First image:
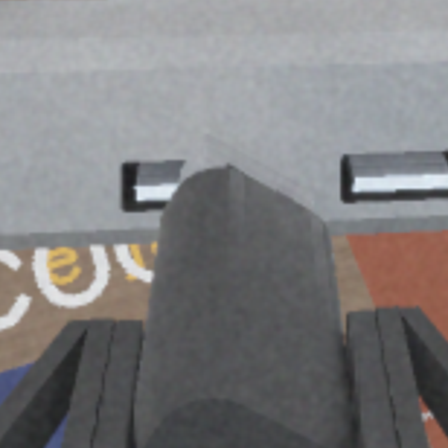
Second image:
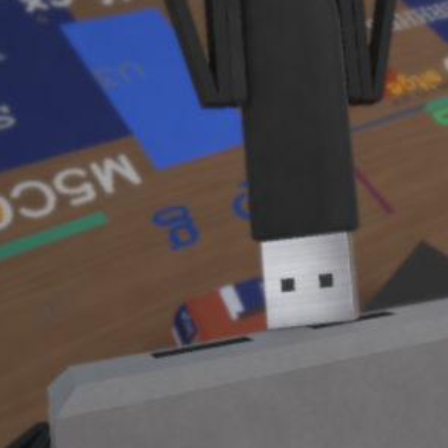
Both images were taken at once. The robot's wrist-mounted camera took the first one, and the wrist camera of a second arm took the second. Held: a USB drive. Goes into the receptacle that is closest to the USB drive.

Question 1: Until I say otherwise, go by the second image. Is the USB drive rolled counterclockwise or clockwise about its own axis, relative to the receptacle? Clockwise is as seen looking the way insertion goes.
Clockwise

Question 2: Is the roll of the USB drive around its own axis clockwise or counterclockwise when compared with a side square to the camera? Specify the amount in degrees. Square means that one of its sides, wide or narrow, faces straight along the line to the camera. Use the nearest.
Clockwise, 13 degrees

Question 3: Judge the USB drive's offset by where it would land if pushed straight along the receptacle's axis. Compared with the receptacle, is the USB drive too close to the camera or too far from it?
Too close

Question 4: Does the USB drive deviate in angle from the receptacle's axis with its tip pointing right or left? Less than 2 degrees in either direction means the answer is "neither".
neither

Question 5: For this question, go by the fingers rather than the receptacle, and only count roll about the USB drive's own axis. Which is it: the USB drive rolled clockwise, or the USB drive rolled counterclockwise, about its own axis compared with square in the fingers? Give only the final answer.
Clockwise

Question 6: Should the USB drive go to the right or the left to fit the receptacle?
It should go to the right.

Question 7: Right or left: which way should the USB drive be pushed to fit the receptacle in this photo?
It should be pushed to the right.

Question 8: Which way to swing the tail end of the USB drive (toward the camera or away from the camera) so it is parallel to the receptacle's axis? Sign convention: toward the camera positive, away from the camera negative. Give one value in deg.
4

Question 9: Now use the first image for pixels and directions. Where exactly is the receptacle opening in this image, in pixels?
(187, 184)

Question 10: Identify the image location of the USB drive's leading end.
(247, 181)

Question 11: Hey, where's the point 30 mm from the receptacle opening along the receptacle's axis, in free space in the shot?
(181, 320)

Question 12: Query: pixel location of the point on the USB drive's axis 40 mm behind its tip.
(246, 410)

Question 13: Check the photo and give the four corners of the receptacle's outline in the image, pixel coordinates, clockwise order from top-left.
(120, 162), (254, 157), (253, 207), (120, 212)

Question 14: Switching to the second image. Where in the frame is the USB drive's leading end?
(314, 324)

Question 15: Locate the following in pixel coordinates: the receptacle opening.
(351, 319)

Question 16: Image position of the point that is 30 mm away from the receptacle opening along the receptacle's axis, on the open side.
(330, 108)

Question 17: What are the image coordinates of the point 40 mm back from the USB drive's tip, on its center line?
(289, 41)

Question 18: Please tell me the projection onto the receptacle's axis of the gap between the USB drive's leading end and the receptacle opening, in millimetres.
0.3 mm

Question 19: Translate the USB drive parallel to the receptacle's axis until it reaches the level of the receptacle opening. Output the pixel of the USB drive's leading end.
(314, 326)

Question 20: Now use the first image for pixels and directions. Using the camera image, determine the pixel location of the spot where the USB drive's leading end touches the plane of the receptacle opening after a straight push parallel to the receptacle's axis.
(247, 179)
